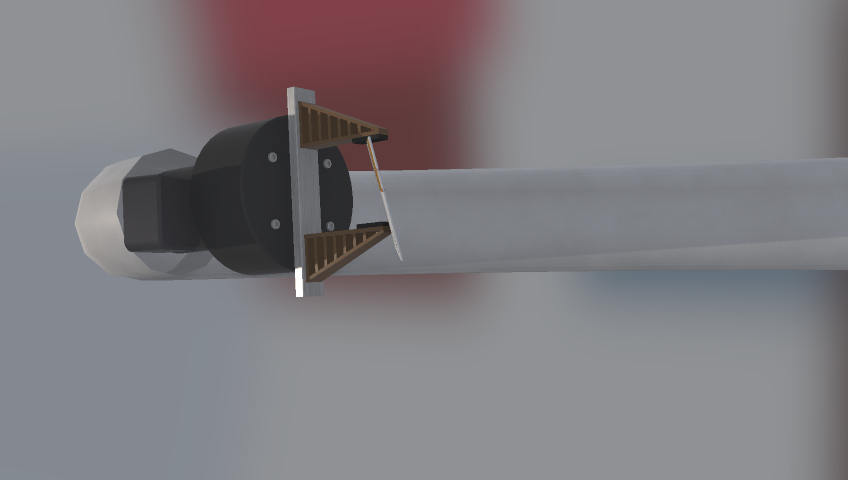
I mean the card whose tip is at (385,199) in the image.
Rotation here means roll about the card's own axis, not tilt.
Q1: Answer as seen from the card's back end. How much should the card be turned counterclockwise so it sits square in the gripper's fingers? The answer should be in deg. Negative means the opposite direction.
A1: 12
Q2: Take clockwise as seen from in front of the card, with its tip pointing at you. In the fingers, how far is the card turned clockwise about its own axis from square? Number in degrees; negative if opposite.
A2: -12
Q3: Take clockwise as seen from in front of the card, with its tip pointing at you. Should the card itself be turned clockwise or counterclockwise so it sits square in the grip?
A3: Clockwise
